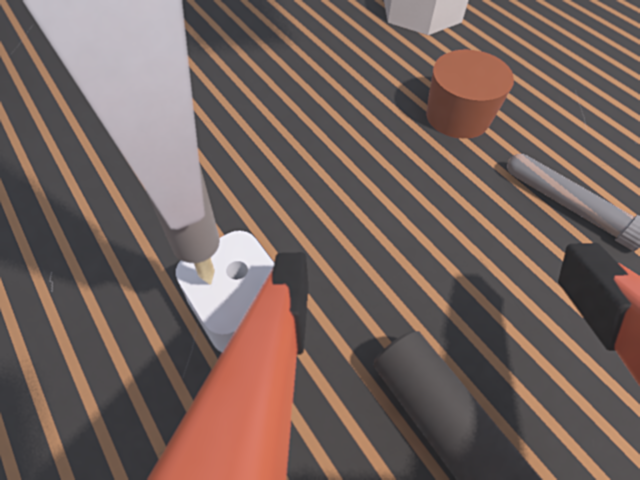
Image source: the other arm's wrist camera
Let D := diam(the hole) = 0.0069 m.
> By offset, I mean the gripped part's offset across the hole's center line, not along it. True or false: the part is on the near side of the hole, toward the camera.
True
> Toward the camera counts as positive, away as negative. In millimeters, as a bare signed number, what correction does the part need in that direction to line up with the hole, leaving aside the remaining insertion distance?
-2.1
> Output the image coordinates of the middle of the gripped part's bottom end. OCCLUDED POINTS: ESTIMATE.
[210, 283]
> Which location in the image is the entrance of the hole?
[237, 270]
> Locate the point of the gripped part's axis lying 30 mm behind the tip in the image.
[190, 228]
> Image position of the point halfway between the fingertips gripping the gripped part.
[175, 194]
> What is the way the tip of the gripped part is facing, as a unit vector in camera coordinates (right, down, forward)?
[0.00, 0.54, 0.84]
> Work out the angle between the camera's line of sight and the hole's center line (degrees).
31 degrees
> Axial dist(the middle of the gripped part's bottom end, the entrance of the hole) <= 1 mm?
yes
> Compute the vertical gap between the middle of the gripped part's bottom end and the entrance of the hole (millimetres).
0.2 mm
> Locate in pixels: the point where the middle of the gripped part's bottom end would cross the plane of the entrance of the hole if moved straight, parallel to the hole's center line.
[210, 284]
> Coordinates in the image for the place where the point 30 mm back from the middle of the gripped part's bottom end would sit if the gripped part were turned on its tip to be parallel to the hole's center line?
[190, 227]
